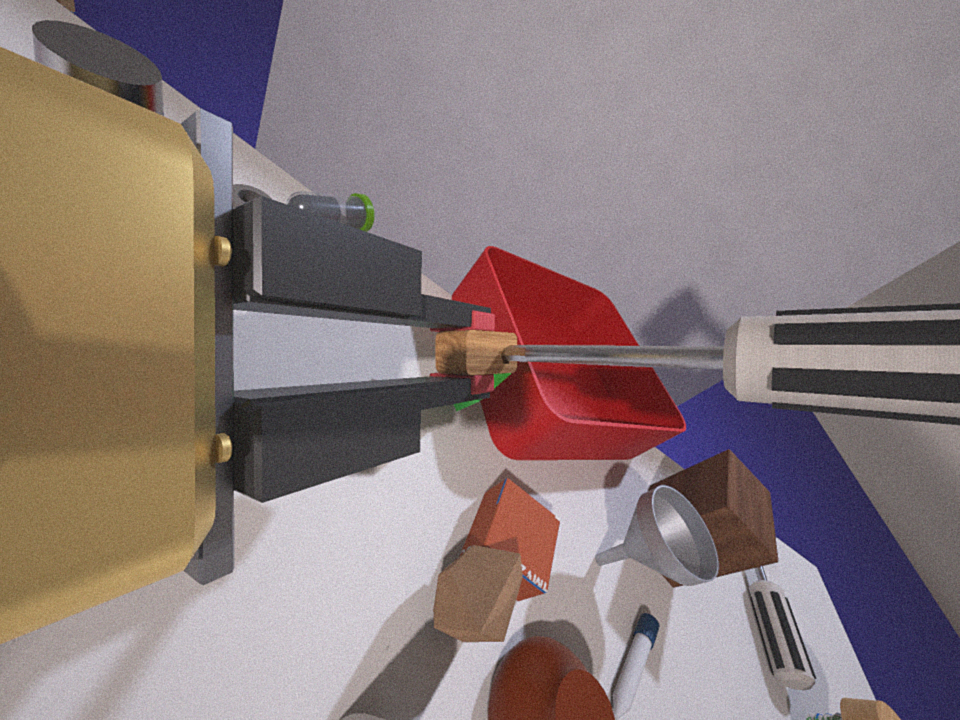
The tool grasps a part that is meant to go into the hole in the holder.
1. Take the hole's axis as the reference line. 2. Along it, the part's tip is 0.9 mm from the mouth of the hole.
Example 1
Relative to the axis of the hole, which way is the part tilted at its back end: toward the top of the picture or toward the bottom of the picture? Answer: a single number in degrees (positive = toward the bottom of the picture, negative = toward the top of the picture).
1
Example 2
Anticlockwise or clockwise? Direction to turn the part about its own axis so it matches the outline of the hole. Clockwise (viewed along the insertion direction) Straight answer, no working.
Clockwise
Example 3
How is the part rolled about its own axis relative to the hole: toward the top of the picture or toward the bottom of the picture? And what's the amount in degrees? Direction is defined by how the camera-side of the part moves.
Down, 17 deg
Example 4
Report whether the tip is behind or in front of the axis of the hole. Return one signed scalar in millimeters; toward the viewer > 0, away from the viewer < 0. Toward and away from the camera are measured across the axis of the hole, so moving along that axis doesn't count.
0.0
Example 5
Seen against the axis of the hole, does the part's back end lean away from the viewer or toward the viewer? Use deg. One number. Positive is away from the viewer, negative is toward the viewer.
1
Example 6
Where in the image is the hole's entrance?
(506, 356)
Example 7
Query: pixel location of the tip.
(508, 352)
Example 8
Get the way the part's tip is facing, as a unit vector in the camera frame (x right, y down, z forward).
[-0.77, -0.03, 0.64]
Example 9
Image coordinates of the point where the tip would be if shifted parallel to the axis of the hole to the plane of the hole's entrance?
(506, 352)
